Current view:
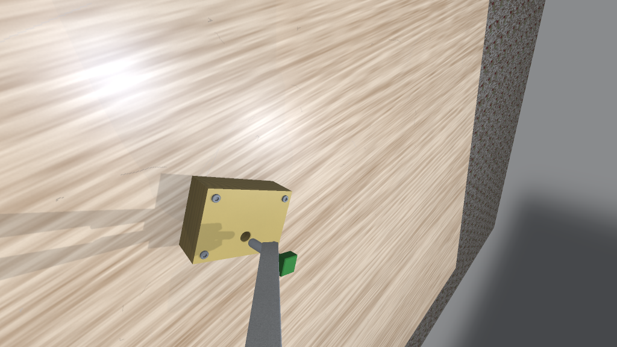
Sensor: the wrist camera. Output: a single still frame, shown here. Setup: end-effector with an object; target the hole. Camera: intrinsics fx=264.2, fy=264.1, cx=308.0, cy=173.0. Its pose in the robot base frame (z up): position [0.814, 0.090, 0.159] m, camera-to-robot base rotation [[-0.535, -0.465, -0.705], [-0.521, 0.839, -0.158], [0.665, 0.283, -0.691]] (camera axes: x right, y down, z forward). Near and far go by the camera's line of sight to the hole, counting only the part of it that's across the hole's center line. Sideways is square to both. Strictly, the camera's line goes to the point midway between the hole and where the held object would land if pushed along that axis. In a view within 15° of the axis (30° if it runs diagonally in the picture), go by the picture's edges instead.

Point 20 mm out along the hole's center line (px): [262, 251]
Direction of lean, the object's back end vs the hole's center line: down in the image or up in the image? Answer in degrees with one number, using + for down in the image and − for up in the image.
-7
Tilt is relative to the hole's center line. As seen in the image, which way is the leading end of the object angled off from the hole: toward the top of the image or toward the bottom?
bottom
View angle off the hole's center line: 42°
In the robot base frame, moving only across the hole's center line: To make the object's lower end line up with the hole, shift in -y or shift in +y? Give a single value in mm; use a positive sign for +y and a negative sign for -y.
0.7
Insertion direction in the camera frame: [-0.66, -0.28, 0.69]
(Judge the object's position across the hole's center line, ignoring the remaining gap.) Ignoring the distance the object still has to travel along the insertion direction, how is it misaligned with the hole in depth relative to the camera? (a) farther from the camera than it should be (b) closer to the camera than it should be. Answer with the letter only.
b
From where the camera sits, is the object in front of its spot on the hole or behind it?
in front
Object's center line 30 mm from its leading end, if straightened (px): [278, 266]
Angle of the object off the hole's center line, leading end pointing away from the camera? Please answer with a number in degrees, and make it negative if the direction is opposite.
-4
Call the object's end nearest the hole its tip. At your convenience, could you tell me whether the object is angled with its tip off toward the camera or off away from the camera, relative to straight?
Toward
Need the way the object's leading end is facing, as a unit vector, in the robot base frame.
[0.09, 0.11, -0.99]
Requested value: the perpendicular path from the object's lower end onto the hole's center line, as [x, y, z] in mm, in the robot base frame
[-4.0, 0.7, 0.0]
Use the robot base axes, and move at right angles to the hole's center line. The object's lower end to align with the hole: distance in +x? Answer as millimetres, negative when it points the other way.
-4.0
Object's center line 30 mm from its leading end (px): [284, 262]
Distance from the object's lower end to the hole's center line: 4.1 mm
